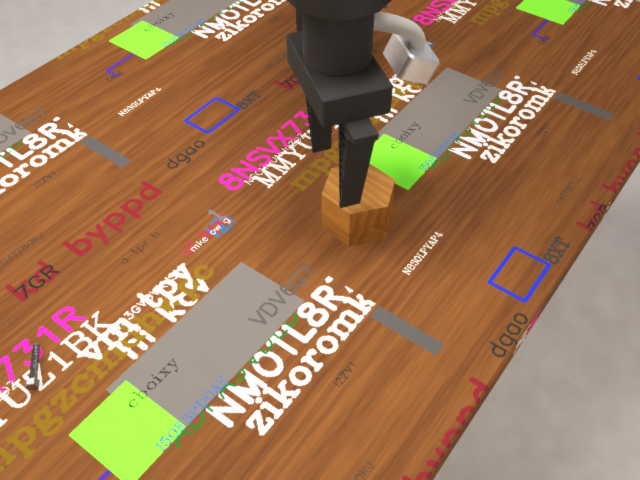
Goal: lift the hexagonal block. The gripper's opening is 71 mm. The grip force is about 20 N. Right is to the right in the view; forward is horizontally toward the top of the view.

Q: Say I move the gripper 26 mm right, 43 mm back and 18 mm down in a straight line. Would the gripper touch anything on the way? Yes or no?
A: Yes
